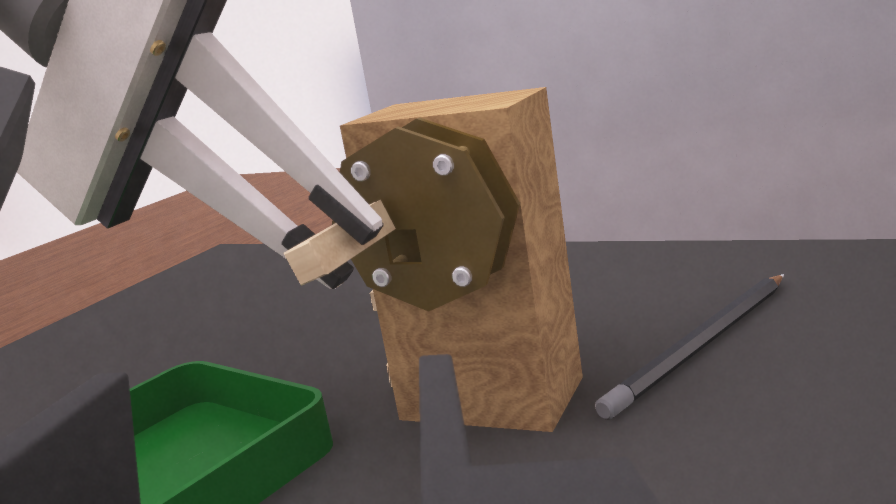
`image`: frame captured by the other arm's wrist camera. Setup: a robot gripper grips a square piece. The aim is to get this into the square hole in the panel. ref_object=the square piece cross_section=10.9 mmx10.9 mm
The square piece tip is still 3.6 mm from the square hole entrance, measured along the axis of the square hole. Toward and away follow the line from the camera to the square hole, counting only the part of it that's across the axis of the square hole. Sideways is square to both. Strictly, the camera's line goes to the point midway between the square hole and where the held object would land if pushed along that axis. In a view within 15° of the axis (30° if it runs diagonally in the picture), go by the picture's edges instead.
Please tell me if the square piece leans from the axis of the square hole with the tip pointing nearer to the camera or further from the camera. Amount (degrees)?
0 degrees
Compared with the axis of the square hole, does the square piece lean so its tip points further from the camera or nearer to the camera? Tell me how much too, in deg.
0 degrees
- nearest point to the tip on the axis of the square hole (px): x=397, y=250
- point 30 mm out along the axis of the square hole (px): x=359, y=279
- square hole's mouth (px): x=402, y=247
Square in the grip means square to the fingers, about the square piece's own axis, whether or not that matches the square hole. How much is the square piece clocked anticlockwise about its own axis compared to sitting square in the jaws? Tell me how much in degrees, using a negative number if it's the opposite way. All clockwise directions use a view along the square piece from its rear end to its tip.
-26
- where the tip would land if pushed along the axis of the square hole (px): x=381, y=216
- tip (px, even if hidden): x=376, y=219
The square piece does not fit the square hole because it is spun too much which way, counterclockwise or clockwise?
counterclockwise
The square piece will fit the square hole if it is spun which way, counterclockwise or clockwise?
clockwise
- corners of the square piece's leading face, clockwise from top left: x=358, y=211, x=380, y=200, x=394, y=227, x=372, y=237
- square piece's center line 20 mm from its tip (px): x=345, y=238
